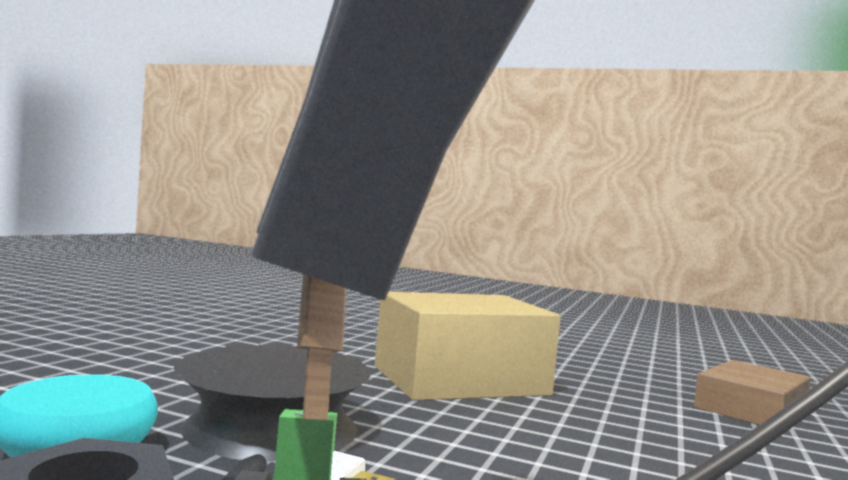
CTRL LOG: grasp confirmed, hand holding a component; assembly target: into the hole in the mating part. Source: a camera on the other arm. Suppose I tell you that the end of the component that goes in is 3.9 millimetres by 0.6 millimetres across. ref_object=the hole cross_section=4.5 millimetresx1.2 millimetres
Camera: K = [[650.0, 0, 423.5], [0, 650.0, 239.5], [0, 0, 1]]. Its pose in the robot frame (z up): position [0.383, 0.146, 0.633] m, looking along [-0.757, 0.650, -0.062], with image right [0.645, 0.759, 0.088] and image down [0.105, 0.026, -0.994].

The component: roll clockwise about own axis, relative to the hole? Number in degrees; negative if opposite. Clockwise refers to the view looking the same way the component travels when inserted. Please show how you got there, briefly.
Across its tip, its midline runs from (303, 418) to (326, 419)
Matched to the hole, that would run from (302, 418) to (328, 419)
So it's rolled about 31° counterclockwise
Answer: -31

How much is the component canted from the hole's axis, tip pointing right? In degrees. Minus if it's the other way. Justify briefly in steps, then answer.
Tip at (315, 419)
20 mm back along its center line: (324, 292)
If it were straight, that would be at (326, 289)
The difference has a component of 2.1 px left
At about 6.33 px/mm, that's 2.1 / 6.33 = 0.3 mm
Its rear end leans asin(0.3 / 20) = 1° that way, so its tip points right
Answer: +1

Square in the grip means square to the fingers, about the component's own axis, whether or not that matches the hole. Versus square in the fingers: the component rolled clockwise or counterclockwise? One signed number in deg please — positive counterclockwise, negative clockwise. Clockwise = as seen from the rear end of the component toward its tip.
+20

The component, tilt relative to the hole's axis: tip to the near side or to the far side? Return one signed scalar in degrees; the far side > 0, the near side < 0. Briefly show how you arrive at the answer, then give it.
If it were straight, the component would be seen about 77° from end-on
It's seen about 93° from end-on
Its rear end leans 93 - 77 = 16° to the far side, so its tip points to the near side
Answer: -16

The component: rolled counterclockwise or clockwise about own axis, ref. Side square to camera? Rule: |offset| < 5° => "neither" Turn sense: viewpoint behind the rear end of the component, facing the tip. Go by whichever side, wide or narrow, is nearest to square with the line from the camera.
Counterclockwise

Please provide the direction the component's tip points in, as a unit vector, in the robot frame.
[0.32, -0.19, -0.93]

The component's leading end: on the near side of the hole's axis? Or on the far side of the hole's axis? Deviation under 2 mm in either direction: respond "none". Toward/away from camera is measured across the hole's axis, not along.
Near side

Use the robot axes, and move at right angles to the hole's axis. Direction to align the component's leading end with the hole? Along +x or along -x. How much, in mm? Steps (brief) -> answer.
Move right ≈ -1.1 mm, along [0.53, 0.85, -0.01]
Move to the far side ≈ 14.7 mm, along [-0.84, 0.53, -0.12]
x: -1.1 × 0.53 + 14.7 × -0.84 = -12.9 mm
Answer: 12.9 mm -x

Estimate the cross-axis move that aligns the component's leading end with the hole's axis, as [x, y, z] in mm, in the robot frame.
[-12.9, 6.9, -1.7]

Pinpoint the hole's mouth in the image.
(309, 414)

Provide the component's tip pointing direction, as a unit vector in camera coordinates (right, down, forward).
[-0.02, 0.95, -0.31]

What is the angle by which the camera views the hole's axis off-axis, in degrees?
78

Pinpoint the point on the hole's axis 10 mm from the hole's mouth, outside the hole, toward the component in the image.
(314, 357)

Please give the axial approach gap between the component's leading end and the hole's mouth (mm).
2.6

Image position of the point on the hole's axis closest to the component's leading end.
(310, 399)
